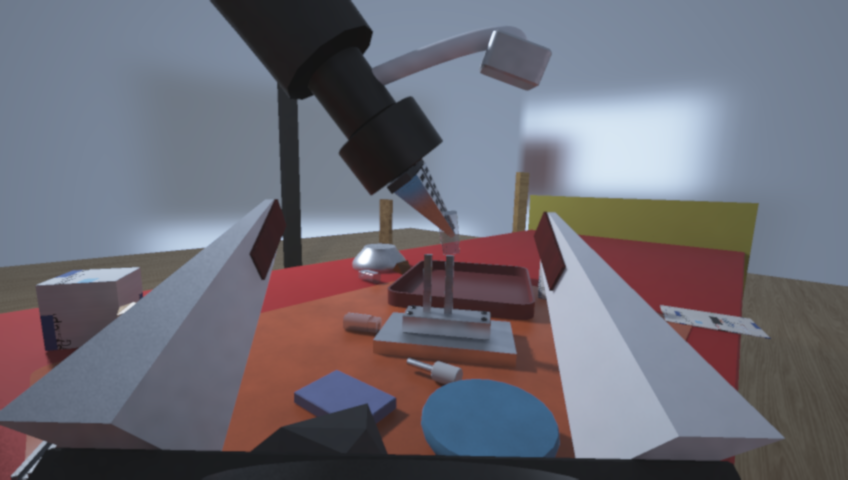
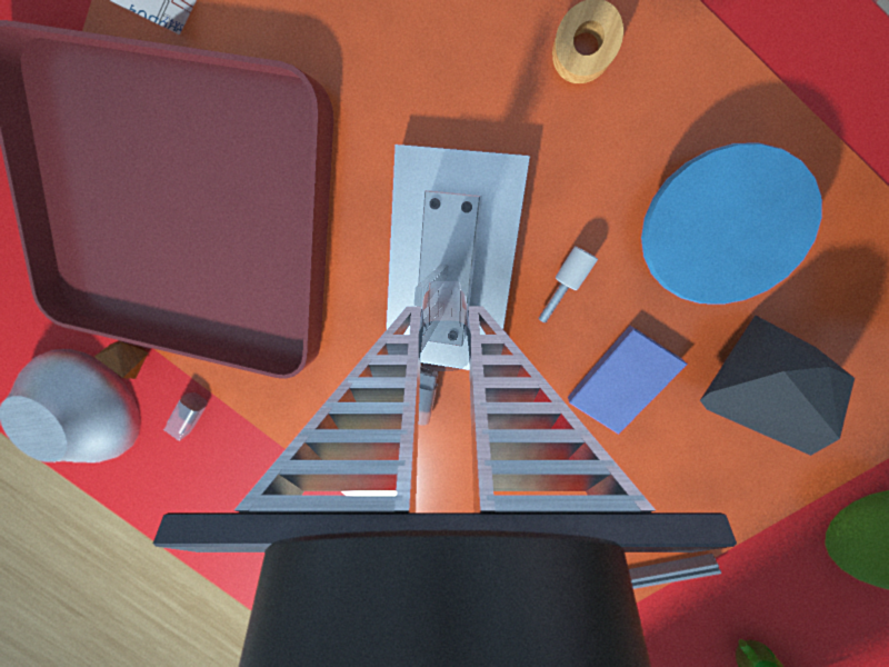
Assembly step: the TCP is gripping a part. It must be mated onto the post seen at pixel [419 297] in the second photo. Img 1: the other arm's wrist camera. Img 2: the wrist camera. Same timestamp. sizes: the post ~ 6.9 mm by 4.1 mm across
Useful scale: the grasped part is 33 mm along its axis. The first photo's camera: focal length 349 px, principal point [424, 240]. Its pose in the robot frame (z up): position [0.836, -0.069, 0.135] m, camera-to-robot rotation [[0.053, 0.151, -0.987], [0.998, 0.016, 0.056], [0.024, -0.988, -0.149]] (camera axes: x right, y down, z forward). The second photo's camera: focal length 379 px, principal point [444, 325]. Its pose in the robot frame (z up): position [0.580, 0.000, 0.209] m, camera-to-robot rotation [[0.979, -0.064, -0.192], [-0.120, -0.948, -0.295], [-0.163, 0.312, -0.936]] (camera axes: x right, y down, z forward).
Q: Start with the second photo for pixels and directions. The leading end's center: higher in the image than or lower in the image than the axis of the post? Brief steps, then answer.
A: Leading end at [444, 299], post at [419, 297]
Gap along the axis ≈ 4.9 mm
Pushed straight on, it lands at [447, 296]
Its miss has a component of 2.1 px up in the image
Scale that way ≈ 2.7 px/mm
Offset = 2.1 / 2.7 = 0.8 mm
Answer: Higher

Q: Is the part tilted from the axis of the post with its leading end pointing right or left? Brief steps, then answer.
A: Leading end at [444, 299]
30 mm back along its center line: [444, 341]
If it were straight, that would be at [426, 326]
The difference has a component of 17.4 px right
At about 3.61 px/mm, that's 17.4 / 3.61 = 4.8 mm
Its back end leans asin(4.8 / 30) = 9° that way, so its leading end points left
Answer: Left

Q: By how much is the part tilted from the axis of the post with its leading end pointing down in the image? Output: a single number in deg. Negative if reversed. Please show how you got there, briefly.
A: Leading end at [444, 299]
30 mm back along its center line: [444, 341]
If it were straight, that would be at [426, 326]
The difference has a component of 14.3 px down in the image
At about 3.45 px/mm, that's 14.3 / 3.45 = 4.1 mm
Its back end leans asin(4.1 / 30) = 8° that way, so its leading end points up in the image
Answer: -8

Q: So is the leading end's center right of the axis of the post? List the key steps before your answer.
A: Leading end at [444, 299], post at [419, 297]
Gap along the axis ≈ 4.9 mm
Pushed straight on, it lands at [447, 296]
Its miss has a component of 27.2 px right
Scale that way ≈ 2.73 px/mm
Offset = 27.2 / 2.73 = 10.0 mm
Answer: Yes

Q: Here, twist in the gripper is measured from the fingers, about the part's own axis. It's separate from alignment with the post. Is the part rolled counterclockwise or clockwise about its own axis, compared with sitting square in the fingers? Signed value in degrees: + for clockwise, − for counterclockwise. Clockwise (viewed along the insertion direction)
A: 0
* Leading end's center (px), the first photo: [451, 252]
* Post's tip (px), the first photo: [450, 255]
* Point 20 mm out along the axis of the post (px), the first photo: [451, 232]
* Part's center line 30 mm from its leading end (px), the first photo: [447, 216]
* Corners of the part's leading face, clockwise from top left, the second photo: [429, 281], [460, 281], [459, 316], [430, 316]
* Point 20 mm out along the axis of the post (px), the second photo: [405, 312]
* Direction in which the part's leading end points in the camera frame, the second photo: [0.00, -0.44, 0.90]
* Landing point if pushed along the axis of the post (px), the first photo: [451, 257]
